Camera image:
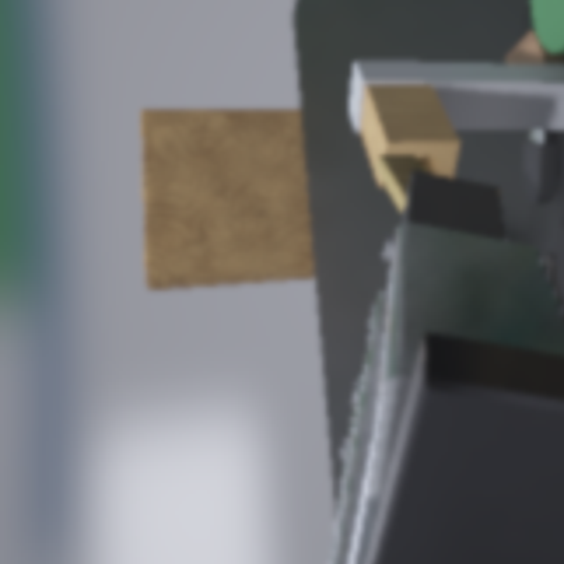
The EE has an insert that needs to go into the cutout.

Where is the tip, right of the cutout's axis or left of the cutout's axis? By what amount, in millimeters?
6.3 mm left
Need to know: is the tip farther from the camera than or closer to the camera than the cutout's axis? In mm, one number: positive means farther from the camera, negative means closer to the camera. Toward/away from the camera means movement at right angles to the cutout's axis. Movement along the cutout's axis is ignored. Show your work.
Tip at (395, 161), cutout at (420, 165)
Gap along the axis ≈ 22.8 mm
Pushed straight in, it lands at (378, 115)
Its miss has a component of 61.0 px closer to the camera
Scale that way ≈ 2.62 px/mm
Offset = 61.0 / 2.62 = 23.3 mm
Answer: -23.3
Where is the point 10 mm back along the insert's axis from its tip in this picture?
(407, 179)
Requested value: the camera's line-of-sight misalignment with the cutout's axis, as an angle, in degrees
40
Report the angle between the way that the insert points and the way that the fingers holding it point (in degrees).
23
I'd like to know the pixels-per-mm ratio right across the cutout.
3.2
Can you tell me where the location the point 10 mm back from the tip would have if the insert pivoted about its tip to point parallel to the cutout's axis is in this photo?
(403, 183)
